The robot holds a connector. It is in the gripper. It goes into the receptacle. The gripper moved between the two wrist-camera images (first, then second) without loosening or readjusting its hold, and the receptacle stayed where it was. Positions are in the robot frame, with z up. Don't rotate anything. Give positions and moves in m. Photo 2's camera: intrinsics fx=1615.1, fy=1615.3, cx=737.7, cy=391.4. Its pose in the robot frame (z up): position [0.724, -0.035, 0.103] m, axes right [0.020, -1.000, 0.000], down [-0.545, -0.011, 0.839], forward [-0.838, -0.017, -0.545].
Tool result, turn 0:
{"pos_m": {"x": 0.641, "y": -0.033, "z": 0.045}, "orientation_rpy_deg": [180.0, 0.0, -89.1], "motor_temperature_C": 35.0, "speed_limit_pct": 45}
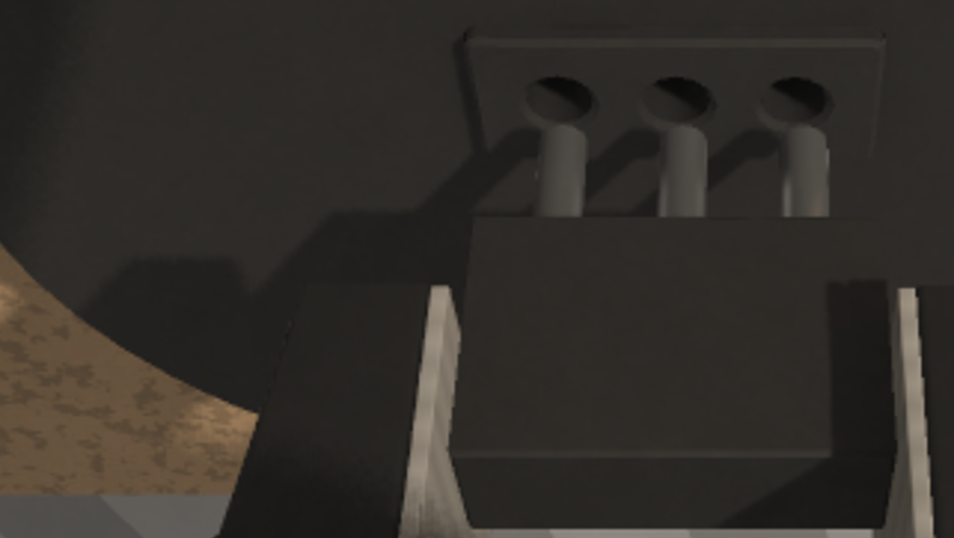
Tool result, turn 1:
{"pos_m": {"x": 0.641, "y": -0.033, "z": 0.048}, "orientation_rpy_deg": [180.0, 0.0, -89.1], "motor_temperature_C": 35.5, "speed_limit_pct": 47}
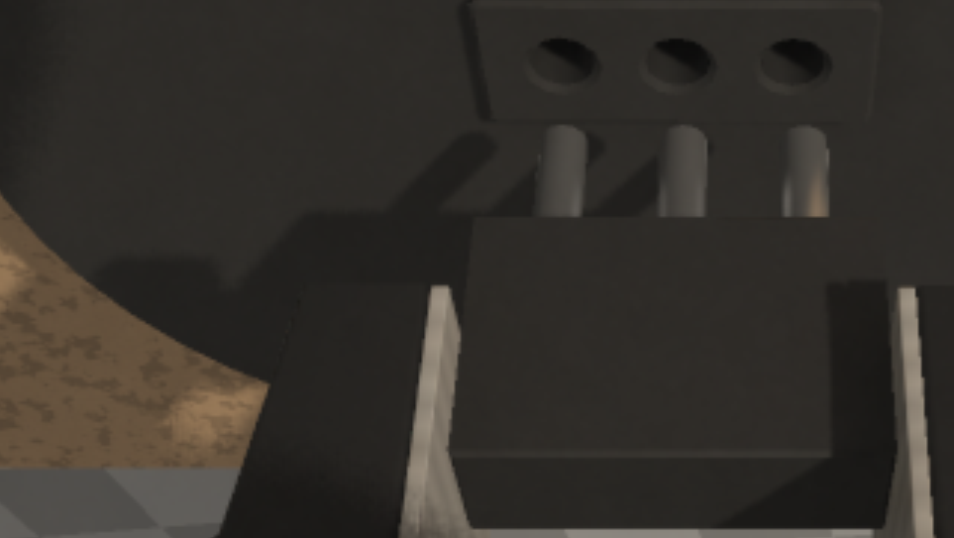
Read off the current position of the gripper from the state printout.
{"x": 0.641, "y": -0.033, "z": 0.048}
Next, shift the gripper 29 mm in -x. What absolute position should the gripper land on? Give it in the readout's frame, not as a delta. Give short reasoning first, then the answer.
Now at {"x": 0.641, "y": -0.033, "z": 0.048}
Move by {"x": -0.029, "y": 0.000, "z": 0.000}
x: 0.641 - 0.029 = 0.612
y: -0.033 + 0.000 = -0.033
z: 0.048 + 0.000 = 0.048
So: {"x": 0.612, "y": -0.033, "z": 0.048}
